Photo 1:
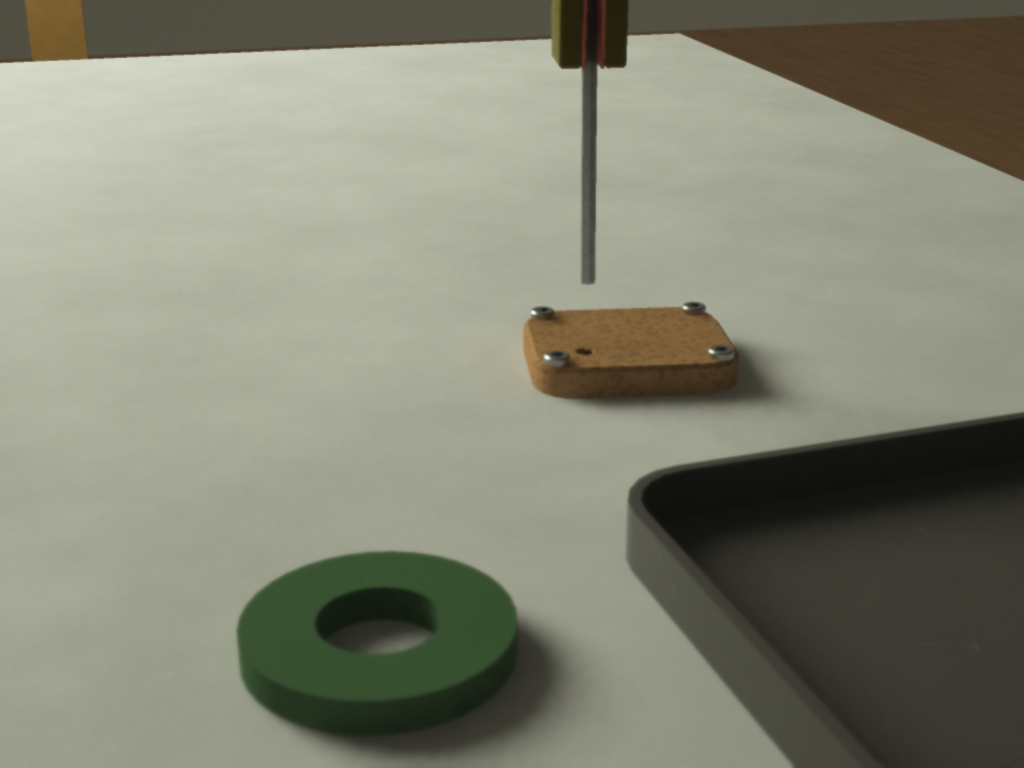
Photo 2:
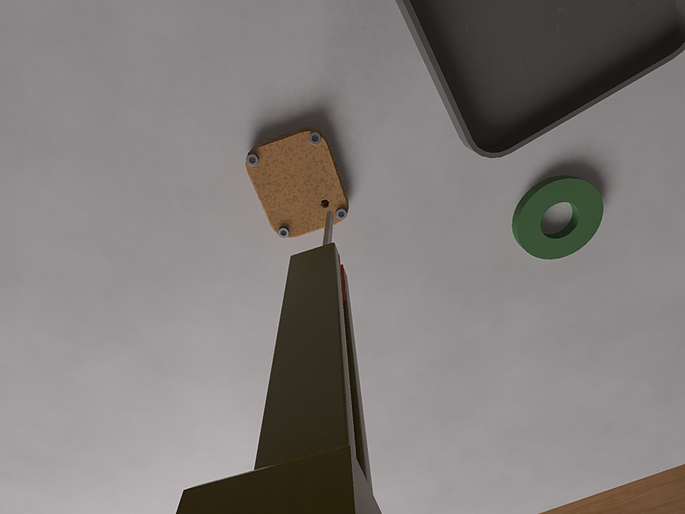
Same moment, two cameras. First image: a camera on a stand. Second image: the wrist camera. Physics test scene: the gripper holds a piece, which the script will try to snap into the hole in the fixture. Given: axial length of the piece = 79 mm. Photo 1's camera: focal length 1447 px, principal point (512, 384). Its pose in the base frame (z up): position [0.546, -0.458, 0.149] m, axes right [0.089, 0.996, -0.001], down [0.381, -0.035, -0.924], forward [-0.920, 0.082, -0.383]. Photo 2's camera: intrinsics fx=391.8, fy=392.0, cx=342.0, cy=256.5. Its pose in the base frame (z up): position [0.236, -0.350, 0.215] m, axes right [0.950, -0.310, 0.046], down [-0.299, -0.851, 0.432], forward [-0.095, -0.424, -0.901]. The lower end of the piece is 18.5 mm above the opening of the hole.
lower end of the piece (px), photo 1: (587, 282)
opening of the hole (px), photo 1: (585, 351)
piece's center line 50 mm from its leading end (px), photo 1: (589, 71)
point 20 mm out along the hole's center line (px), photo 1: (586, 274)
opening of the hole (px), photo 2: (325, 203)
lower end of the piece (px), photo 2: (330, 213)
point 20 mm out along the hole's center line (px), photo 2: (325, 216)
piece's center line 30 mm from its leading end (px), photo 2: (327, 239)
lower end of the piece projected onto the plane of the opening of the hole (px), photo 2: (329, 202)
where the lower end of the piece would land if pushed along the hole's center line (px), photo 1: (586, 354)

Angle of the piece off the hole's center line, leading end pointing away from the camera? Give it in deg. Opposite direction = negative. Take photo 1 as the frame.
-3

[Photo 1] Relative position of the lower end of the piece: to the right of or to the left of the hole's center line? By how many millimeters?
0 mm

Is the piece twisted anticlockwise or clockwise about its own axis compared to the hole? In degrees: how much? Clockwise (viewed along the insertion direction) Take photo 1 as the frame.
Hard to tell from this view: somewhere between 20° clockwise and 10° anticlockwise. I'd look again from closer, or from another side.

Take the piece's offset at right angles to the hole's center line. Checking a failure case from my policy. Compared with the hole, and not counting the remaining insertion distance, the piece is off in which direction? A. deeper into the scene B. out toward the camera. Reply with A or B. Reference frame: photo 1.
B

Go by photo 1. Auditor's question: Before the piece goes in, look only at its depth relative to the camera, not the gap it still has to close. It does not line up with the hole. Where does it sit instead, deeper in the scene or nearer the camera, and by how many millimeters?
Nearer the camera, 2 mm

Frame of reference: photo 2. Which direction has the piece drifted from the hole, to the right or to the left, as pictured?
It has drifted to the right.

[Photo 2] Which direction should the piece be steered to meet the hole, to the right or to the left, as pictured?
It should be steered to the left.
